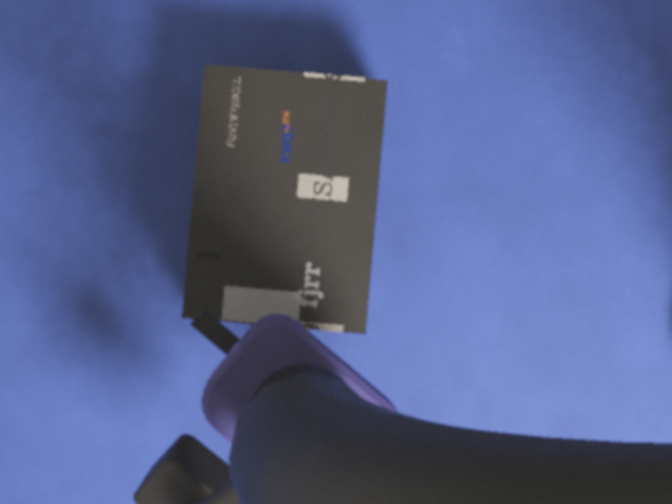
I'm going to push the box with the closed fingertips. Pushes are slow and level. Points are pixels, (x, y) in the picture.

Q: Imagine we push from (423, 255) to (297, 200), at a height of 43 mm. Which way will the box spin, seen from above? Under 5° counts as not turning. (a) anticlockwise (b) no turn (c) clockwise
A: b

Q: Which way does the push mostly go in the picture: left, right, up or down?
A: left
